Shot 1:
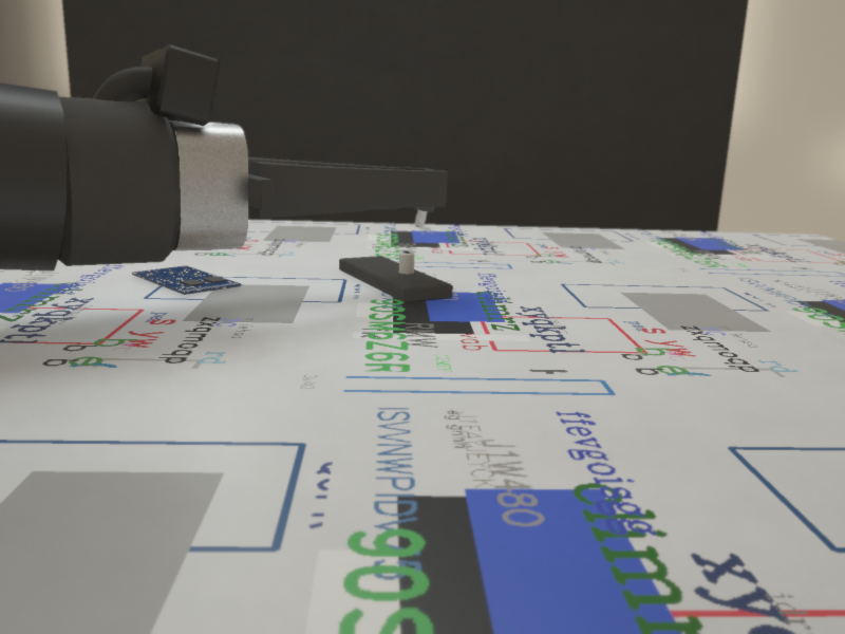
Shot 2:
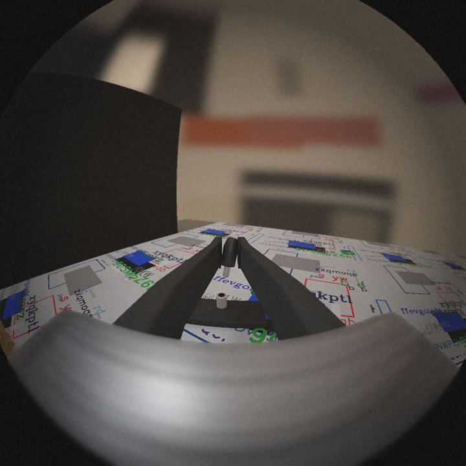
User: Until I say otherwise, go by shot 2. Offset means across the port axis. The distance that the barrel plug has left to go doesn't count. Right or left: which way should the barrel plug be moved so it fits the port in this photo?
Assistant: left

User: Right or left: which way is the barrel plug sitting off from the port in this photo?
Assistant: right

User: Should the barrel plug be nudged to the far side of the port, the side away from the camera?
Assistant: No

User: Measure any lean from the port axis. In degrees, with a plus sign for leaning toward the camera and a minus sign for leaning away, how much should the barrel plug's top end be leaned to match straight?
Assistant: +7.2°

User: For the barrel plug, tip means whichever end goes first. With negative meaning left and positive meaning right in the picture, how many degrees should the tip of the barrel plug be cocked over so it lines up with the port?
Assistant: 9.2°

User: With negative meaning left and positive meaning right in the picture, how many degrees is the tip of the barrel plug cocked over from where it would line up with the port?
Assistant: -9.2°
